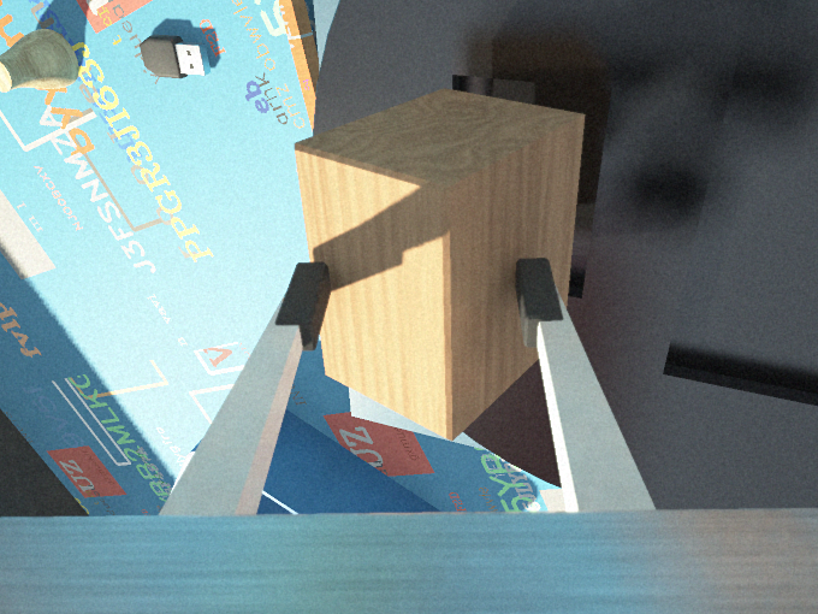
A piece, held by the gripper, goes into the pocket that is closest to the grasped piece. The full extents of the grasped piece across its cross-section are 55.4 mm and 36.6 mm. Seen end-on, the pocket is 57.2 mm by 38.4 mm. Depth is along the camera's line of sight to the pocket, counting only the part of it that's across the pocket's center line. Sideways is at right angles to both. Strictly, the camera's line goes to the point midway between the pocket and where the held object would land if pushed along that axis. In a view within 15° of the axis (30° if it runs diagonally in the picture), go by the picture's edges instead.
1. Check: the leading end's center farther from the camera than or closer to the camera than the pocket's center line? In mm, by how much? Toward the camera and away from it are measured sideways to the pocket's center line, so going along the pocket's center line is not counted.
Closer, 0.5 mm
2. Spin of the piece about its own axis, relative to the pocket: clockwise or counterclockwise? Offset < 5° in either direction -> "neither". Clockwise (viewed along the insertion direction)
neither
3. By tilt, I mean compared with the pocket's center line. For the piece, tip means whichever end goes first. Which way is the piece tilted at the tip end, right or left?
Right
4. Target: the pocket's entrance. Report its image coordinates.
[521, 193]
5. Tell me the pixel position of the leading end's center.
[508, 213]
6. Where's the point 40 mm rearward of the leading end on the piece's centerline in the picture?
[401, 281]
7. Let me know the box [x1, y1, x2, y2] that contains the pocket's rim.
[449, 74, 611, 298]
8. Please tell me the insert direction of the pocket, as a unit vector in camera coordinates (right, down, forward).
[0.32, -0.51, 0.80]
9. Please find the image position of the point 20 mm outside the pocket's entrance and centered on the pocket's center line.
[501, 226]
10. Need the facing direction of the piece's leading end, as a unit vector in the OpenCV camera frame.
[0.61, -0.43, 0.67]
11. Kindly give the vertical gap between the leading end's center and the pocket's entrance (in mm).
13.9 mm
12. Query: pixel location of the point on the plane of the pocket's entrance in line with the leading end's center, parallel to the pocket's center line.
[521, 191]
